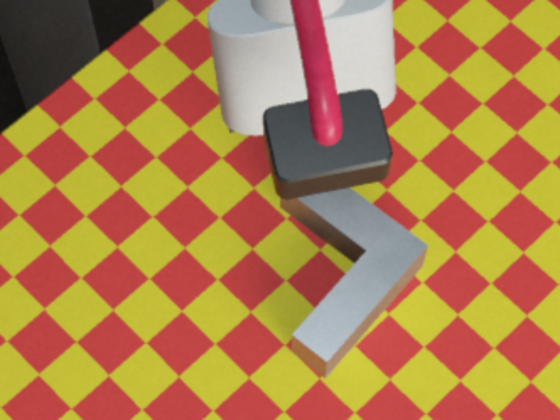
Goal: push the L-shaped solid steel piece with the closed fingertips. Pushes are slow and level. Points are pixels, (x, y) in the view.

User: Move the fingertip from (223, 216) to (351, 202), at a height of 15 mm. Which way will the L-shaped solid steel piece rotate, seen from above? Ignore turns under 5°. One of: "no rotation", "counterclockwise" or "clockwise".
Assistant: clockwise
